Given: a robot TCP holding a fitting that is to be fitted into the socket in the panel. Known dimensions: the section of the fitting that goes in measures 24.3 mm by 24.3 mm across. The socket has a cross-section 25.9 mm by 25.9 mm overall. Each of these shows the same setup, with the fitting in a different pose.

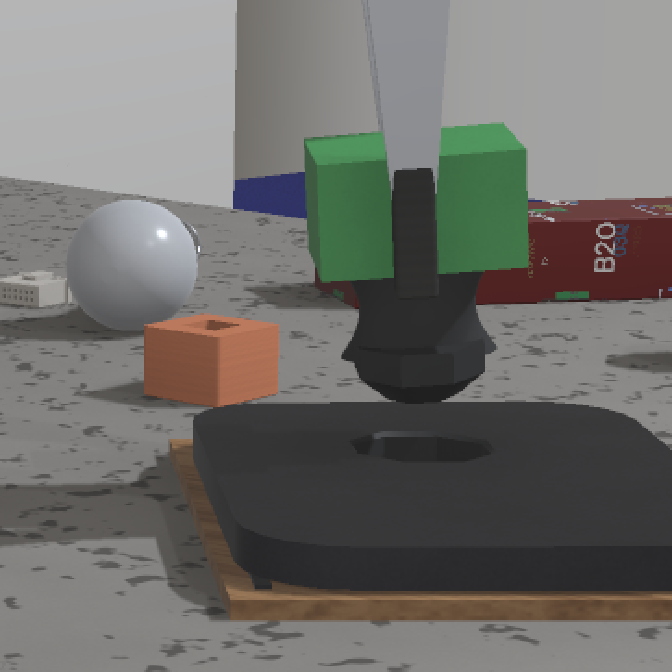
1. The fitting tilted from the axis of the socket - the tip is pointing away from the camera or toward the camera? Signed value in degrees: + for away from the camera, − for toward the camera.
6

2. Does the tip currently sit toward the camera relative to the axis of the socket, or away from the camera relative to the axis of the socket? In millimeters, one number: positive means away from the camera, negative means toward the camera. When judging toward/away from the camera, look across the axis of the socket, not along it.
3.0

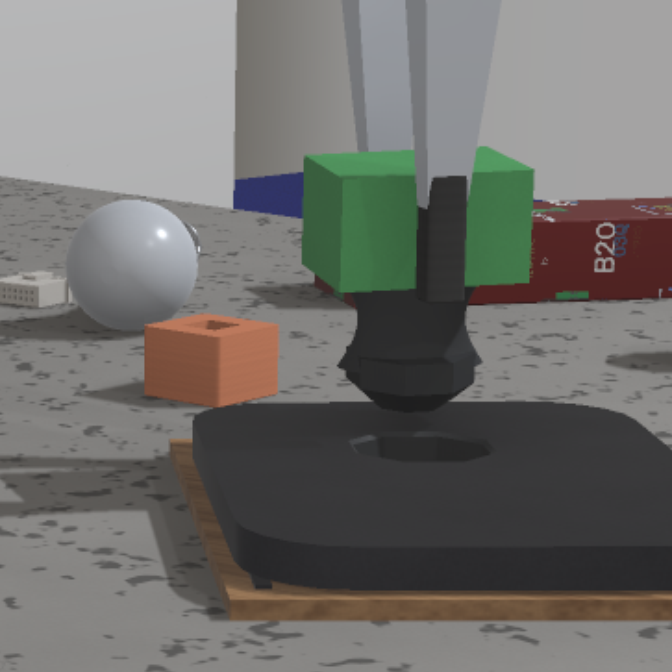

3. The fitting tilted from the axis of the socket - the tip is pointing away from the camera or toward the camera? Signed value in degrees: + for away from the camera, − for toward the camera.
4

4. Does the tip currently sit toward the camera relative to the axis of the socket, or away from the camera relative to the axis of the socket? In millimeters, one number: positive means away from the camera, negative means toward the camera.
23.9

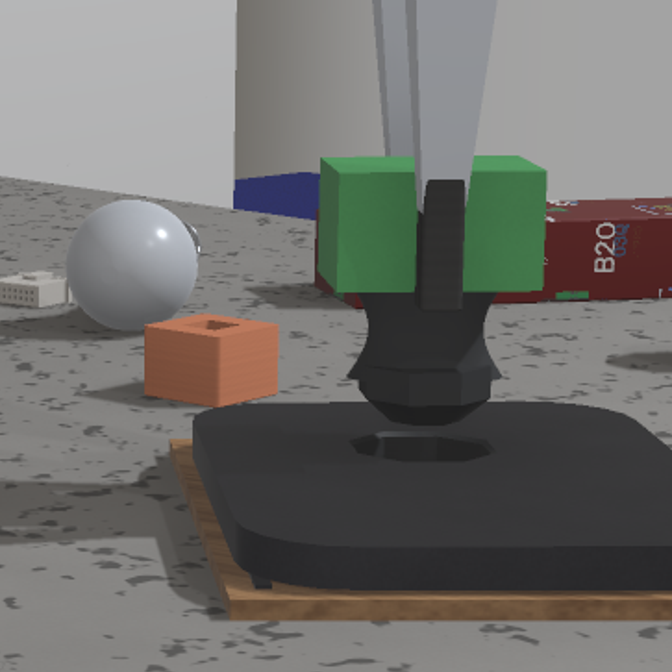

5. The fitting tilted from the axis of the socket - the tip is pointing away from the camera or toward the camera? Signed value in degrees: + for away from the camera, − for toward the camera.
0

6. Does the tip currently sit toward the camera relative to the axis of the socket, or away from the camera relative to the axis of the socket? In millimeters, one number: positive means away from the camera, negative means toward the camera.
0.0

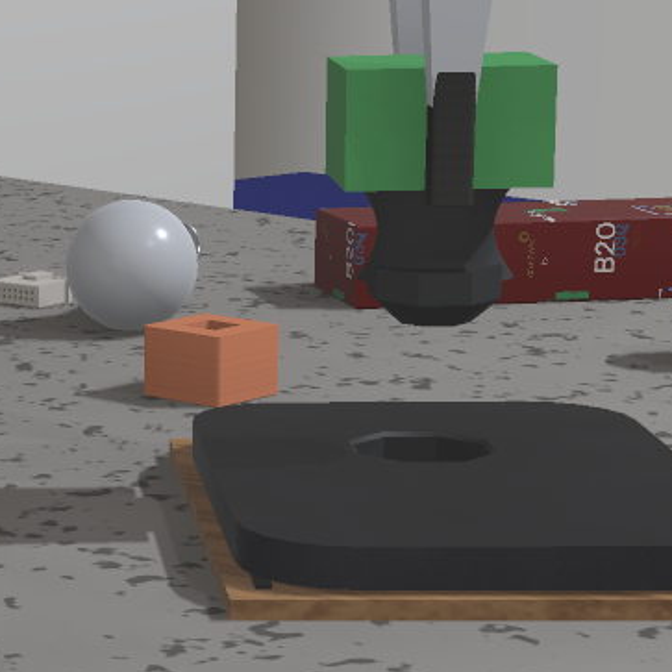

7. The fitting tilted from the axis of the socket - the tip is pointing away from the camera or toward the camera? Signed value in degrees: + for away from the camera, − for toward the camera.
1

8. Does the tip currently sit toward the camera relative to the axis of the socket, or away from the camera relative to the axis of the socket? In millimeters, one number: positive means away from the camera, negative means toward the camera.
-2.3

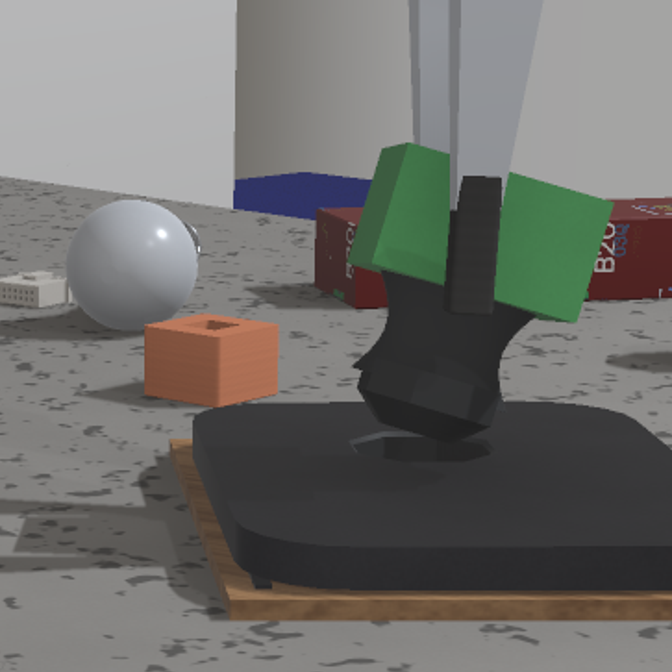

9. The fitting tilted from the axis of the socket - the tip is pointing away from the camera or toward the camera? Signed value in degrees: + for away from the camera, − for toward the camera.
-12

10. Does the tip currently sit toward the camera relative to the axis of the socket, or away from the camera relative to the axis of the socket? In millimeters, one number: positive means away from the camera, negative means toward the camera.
-26.7

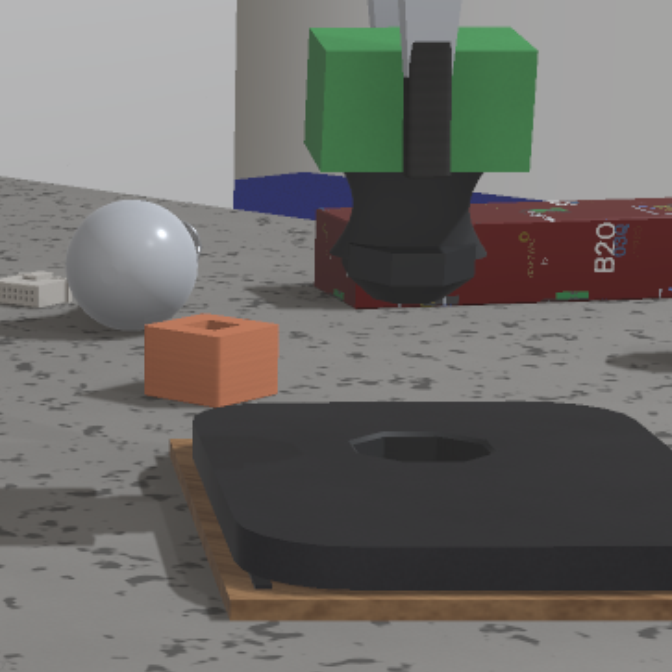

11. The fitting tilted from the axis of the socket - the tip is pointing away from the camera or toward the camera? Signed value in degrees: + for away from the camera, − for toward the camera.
6

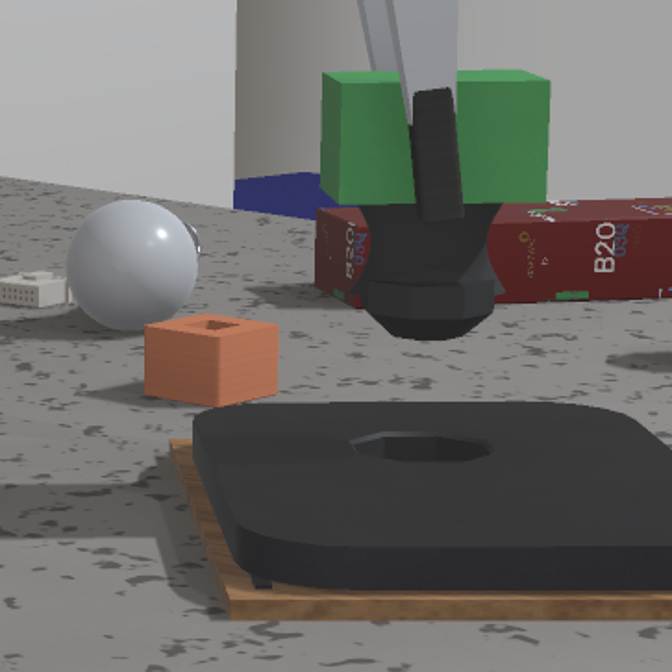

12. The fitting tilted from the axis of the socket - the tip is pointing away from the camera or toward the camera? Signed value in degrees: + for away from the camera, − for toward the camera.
0

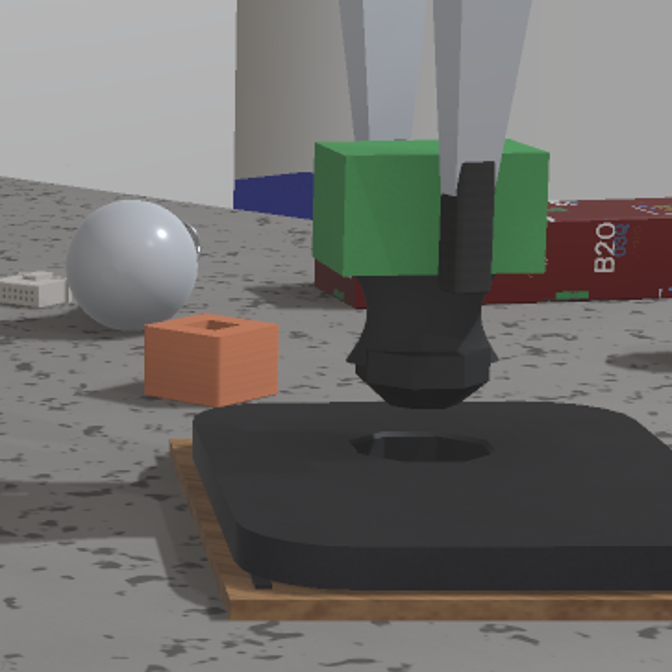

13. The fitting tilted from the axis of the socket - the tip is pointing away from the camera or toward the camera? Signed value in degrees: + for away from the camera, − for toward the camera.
0

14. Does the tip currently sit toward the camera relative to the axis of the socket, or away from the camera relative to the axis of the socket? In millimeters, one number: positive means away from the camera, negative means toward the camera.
0.4
